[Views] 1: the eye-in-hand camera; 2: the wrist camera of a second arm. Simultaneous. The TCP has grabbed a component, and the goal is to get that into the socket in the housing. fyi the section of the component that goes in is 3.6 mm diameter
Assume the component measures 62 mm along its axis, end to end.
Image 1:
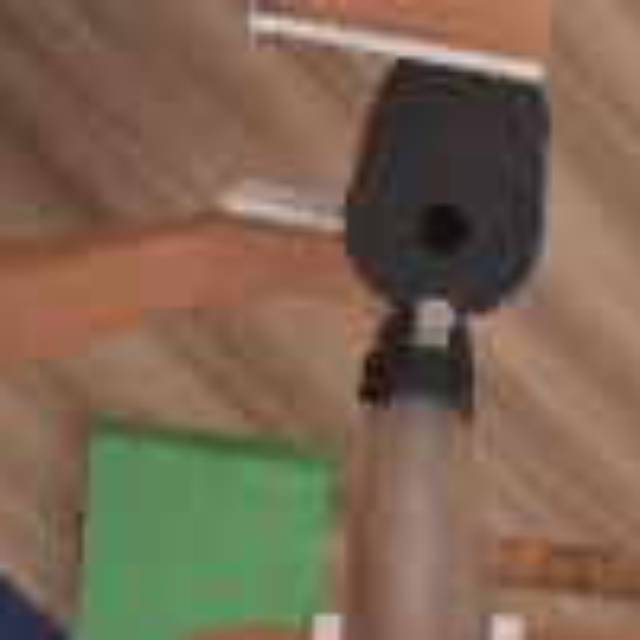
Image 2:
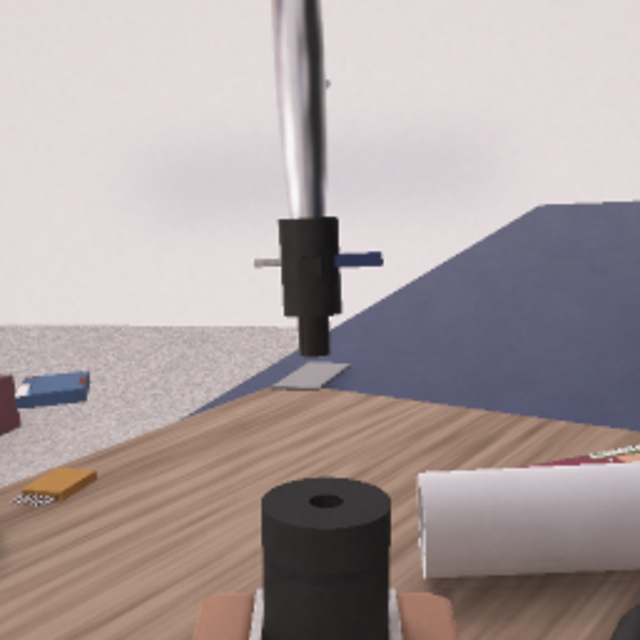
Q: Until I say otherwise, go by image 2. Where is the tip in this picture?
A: [315, 354]
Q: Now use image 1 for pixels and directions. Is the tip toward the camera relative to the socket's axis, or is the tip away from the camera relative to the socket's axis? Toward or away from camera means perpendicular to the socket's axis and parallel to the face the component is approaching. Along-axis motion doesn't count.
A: Toward
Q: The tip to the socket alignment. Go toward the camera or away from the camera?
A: Away
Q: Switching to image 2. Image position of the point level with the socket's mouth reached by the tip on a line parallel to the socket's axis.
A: [315, 501]
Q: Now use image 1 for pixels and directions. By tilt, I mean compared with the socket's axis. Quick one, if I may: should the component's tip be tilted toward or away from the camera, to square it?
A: Toward
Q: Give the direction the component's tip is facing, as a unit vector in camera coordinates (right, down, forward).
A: [0.00, -0.33, 0.94]
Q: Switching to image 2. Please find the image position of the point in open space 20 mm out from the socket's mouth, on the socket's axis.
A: [326, 337]
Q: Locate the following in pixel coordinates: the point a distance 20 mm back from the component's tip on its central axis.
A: [305, 172]
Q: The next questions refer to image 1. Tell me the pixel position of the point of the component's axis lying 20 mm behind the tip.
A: [420, 458]
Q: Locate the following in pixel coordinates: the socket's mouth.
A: [441, 229]
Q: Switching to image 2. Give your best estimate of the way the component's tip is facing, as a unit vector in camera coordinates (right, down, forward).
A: [0.05, 0.98, 0.21]
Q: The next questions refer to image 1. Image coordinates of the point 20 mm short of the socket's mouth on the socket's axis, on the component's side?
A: [420, 349]
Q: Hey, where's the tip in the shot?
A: [423, 320]
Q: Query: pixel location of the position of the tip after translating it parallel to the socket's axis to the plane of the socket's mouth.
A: [441, 214]
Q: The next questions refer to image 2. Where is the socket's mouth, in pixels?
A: [326, 501]
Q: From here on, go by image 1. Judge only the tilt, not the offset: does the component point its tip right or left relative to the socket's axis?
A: Left
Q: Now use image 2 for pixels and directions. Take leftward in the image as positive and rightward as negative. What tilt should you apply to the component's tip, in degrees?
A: 3°
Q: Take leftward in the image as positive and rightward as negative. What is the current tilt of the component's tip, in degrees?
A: -3°
